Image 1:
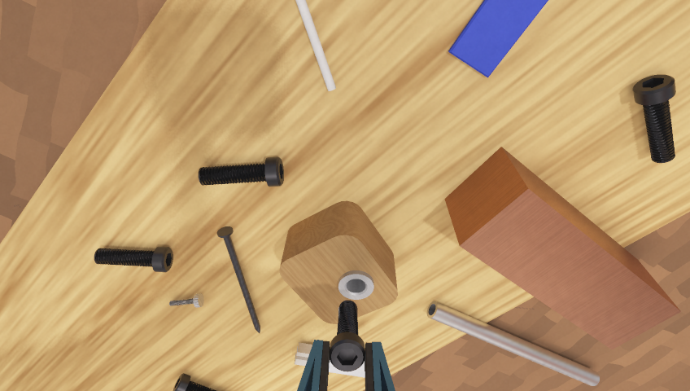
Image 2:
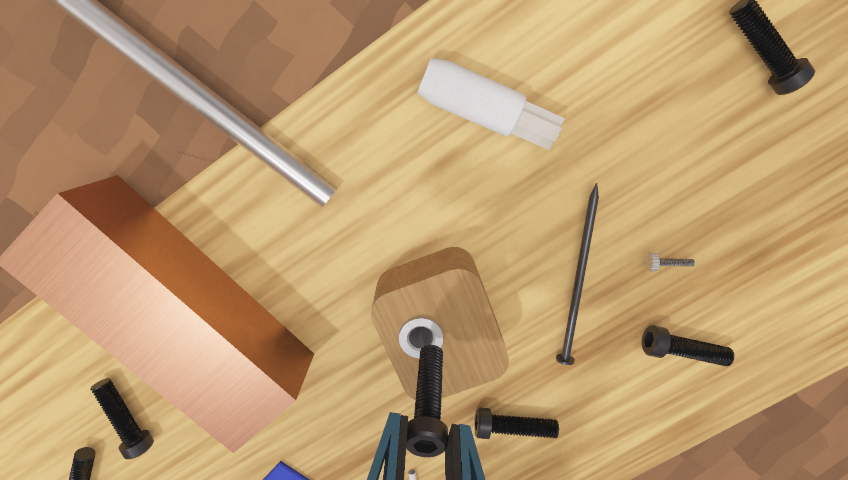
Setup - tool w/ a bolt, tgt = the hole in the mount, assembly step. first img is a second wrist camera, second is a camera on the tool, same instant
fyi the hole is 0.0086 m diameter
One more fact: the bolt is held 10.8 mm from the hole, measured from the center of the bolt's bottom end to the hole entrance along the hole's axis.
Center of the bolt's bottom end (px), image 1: (348, 308)
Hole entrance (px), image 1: (356, 287)
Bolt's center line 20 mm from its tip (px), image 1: (347, 334)
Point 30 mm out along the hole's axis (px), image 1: (355, 344)
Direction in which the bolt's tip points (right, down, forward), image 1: [0.01, -0.24, 0.97]
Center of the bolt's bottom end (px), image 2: (431, 352)
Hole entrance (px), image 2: (421, 338)
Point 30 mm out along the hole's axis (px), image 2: (421, 386)
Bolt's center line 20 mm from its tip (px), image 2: (428, 403)
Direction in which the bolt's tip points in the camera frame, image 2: [0.06, -0.61, 0.79]
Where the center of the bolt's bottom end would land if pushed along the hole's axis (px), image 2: (430, 336)
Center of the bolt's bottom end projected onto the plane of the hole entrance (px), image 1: (348, 289)

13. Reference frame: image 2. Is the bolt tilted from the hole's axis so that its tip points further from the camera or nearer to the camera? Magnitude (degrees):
20° nearer

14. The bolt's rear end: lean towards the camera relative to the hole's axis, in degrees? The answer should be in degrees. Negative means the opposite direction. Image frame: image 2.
-20

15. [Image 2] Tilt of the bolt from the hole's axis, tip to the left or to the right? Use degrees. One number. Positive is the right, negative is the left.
4

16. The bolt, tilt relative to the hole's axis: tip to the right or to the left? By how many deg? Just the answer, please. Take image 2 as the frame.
4° right

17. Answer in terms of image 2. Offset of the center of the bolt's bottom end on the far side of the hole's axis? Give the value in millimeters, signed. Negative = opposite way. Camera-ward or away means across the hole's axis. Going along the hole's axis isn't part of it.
-0.7

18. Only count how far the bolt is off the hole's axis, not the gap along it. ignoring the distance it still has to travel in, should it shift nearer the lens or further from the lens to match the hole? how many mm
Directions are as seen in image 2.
further from the lens, 0.7 mm
